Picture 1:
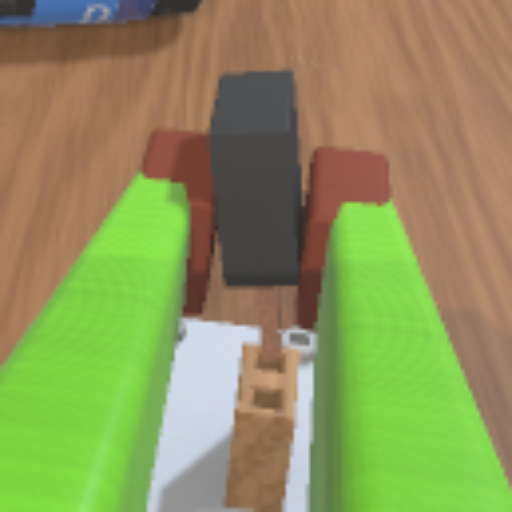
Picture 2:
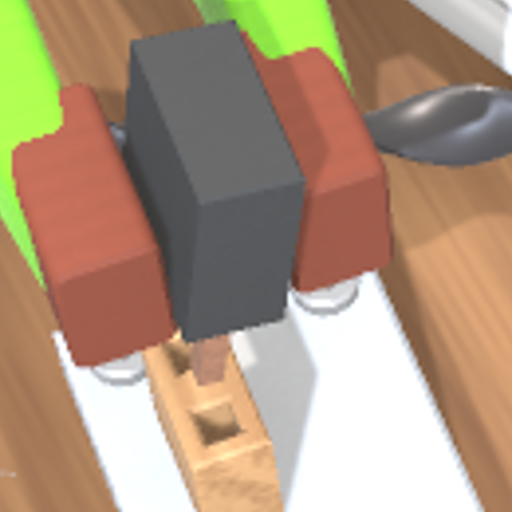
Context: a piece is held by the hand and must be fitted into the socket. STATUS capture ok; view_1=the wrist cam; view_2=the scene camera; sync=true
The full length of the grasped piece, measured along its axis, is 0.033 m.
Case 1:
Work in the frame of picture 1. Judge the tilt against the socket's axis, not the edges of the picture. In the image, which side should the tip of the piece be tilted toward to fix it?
Left

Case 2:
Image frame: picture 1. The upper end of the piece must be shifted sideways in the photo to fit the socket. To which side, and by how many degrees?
Right, 10°

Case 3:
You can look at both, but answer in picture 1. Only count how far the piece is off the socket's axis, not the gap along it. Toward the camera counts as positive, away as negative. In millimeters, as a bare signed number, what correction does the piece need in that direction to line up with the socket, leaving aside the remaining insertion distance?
-1

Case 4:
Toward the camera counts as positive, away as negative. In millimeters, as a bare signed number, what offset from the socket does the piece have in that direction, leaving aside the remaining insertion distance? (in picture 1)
1

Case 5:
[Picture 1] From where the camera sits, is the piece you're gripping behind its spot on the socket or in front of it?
In front
